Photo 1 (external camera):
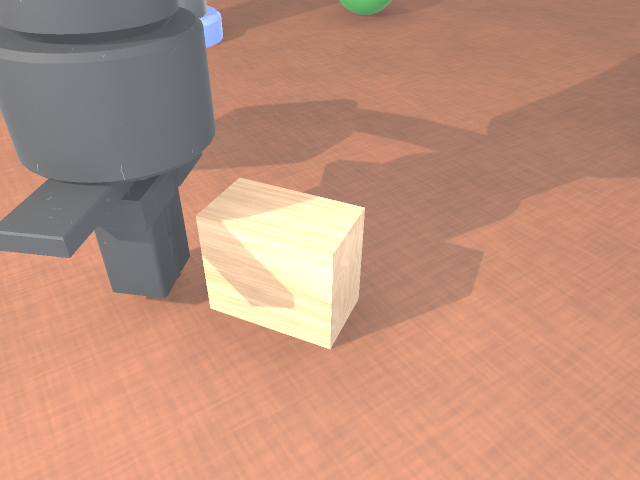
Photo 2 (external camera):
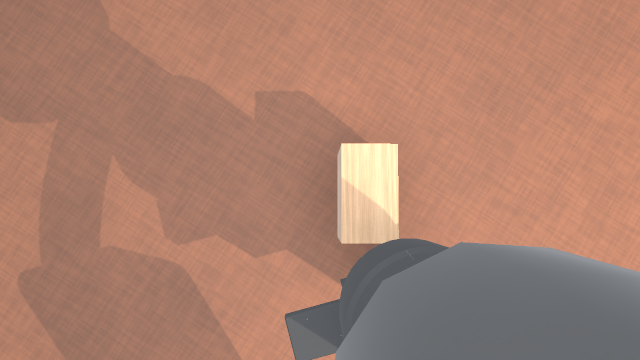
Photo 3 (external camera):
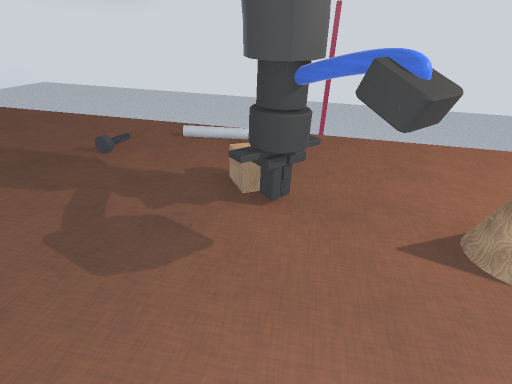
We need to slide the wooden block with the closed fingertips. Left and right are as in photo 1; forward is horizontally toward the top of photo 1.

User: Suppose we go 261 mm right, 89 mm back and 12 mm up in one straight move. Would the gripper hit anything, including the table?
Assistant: Yes
